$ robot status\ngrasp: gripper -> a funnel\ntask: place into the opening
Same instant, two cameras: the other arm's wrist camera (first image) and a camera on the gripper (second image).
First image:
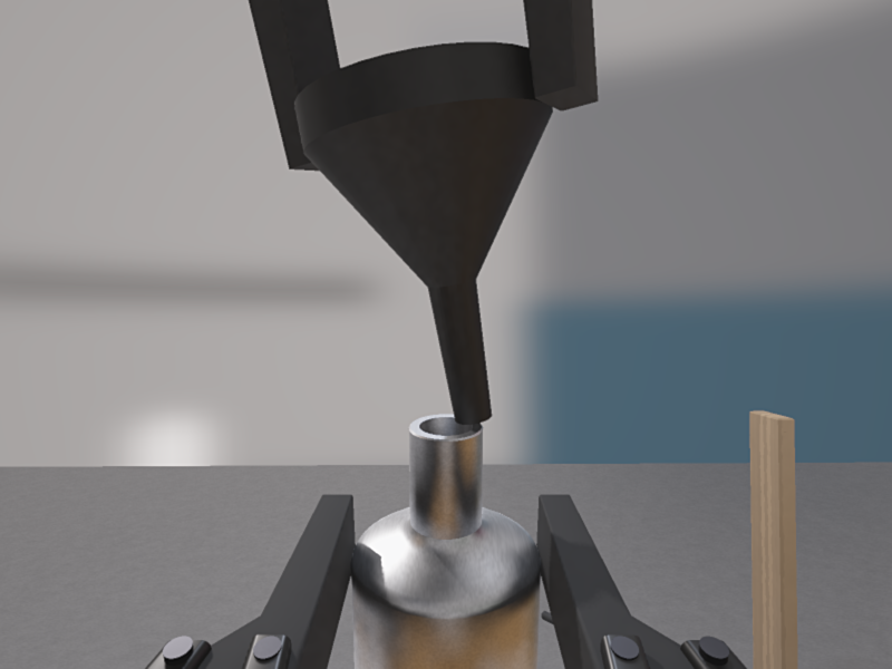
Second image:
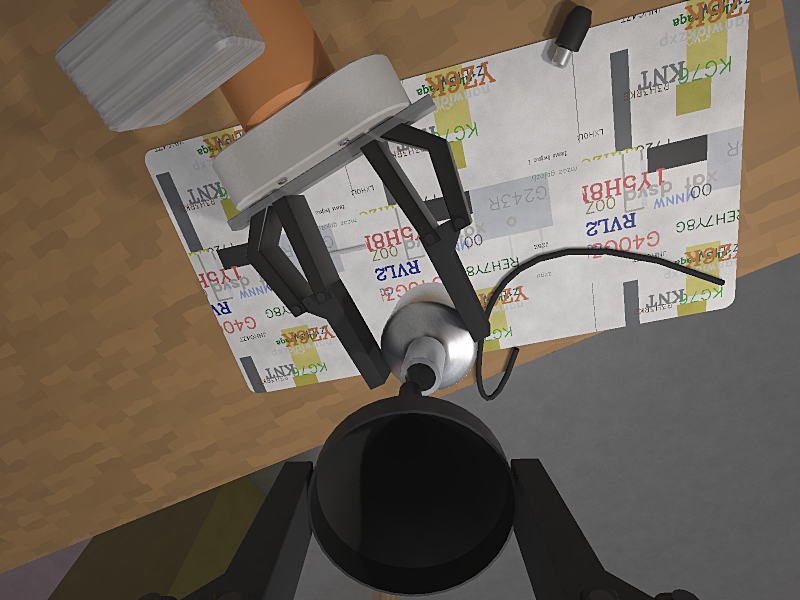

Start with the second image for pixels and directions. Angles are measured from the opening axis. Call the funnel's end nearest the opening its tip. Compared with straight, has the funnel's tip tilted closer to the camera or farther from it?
Farther from the camera.
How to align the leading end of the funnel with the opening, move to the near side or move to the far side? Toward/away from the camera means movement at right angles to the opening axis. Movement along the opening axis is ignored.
Near side
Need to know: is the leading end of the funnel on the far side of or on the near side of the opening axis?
Far side
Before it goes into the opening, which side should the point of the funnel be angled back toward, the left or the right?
It should be angled back toward the right.
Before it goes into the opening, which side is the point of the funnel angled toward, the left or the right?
It's angled toward the left.
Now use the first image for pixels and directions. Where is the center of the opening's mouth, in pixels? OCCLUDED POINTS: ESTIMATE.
(446, 425)
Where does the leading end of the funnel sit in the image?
(473, 417)
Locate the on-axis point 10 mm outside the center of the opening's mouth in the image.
(446, 388)
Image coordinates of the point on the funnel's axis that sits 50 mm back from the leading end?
(442, 225)
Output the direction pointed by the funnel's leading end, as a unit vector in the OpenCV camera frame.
[0.16, 0.97, 0.18]
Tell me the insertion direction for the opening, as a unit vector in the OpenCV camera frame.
[0.00, 0.98, 0.18]
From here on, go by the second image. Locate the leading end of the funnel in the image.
(410, 391)
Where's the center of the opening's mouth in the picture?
(420, 377)
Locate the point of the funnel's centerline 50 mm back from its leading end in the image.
(411, 449)
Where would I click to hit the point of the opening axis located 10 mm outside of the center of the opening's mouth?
(417, 387)
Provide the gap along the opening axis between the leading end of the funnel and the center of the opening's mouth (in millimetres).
0.9 mm
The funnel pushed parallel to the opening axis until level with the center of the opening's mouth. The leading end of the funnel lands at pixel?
(410, 390)
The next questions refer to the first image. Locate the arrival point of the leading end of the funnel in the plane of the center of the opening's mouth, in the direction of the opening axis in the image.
(473, 420)
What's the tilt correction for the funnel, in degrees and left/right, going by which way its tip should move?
9.2° left
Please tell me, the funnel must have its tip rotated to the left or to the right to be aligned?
To the left.
